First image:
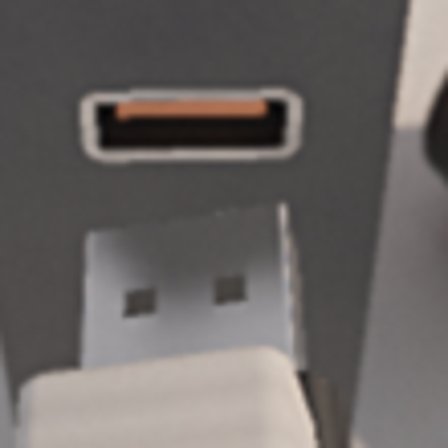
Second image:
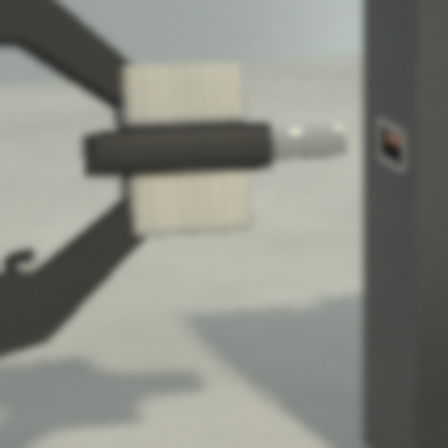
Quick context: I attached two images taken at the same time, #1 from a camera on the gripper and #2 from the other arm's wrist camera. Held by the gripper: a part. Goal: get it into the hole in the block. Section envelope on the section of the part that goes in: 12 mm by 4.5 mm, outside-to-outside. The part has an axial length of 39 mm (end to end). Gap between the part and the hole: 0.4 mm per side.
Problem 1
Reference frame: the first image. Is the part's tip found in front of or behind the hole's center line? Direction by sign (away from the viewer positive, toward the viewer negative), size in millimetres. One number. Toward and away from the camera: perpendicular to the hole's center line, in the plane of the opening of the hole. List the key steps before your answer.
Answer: The first image: tip at [192, 236], hole at [191, 125]
The second image: tip at [334, 142], hole at [390, 144]
Let g be the gap along the axis, d the offset away from the first image's camera, and s the offset to the right in the first image
s ≈ 0.0 mm
In the first image it looks 6.7 mm out along the axis: 0.76 g + 0.65 d = 6.7
In the second image it looks -0.8 mm across the axis (down is positive): 0.98 d + 0.19 s = -0.8
Solving: g = 9.5 mm, d = -0.8 mm
Answer: -0.8
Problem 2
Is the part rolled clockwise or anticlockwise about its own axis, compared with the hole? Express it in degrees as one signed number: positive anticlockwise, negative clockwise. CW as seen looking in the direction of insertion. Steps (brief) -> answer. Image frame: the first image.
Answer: Across its tip, its midline runs from [97, 250] to [290, 222]
Matched to the hole, that would run from [93, 238] to [291, 235]
So it's rolled about 13° anticlockwise
Answer: 13
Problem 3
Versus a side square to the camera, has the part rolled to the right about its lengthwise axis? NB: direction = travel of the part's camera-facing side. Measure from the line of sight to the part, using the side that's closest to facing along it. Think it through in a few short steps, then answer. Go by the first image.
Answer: Across its tip, its midline runs from [97, 250] to [290, 222]
Square to the camera, that would run from [93, 238] to [291, 235]
So it's rolled about 13° to the left
Answer: no
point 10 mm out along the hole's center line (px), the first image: [193, 251]
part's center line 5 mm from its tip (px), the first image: [193, 307]
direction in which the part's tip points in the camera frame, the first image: [-0.02, -0.70, 0.71]
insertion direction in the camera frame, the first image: [-0.02, -0.70, 0.71]
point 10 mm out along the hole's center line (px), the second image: [331, 147]
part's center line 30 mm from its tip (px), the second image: [148, 152]
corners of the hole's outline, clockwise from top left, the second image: [378, 122], [402, 135], [402, 167], [378, 153]
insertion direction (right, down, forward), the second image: [0.94, -0.08, 0.34]
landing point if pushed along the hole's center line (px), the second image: [390, 140]
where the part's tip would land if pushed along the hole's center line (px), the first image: [191, 117]
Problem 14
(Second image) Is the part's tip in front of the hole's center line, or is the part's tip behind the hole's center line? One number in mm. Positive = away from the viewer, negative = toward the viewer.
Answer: -0.1
